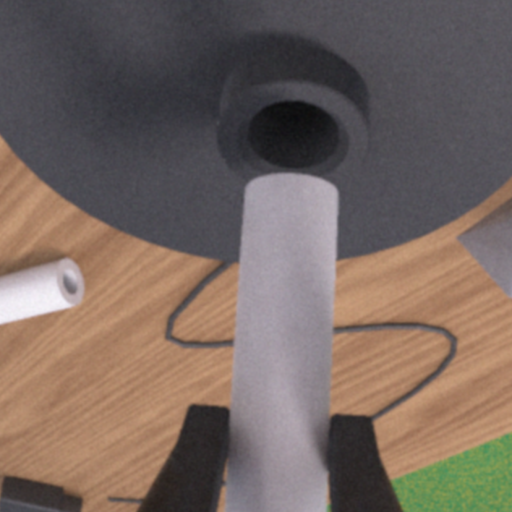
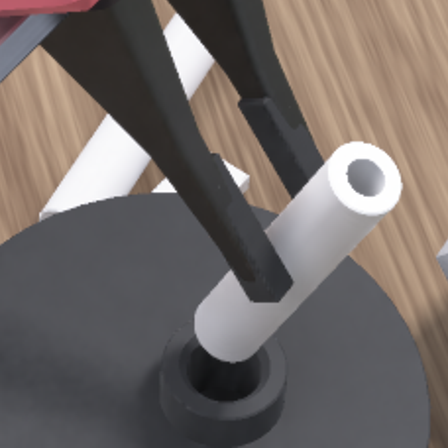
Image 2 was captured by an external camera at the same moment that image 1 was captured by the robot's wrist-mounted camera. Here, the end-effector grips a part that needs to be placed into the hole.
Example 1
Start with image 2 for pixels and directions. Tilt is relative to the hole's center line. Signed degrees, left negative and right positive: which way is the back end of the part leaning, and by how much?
+18°
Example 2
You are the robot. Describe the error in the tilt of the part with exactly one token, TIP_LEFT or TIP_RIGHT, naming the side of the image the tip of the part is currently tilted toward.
TIP_LEFT
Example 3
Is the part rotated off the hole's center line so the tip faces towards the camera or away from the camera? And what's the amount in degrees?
10° away
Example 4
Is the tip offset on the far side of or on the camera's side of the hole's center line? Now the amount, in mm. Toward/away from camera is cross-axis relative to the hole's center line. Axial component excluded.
0.5 mm to the far side
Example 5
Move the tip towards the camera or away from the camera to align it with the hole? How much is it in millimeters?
0.5 mm towards
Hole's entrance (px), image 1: [293, 142]
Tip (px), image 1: [291, 192]
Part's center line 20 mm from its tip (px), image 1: [284, 316]
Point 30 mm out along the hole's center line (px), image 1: [282, 283]
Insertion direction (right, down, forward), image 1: [0.02, -0.82, 0.57]
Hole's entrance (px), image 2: [224, 365]
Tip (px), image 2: [227, 327]
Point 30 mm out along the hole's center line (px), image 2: [233, 275]
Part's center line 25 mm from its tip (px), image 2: [273, 278]
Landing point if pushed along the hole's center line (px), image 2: [224, 363]
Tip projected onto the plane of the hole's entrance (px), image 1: [295, 140]
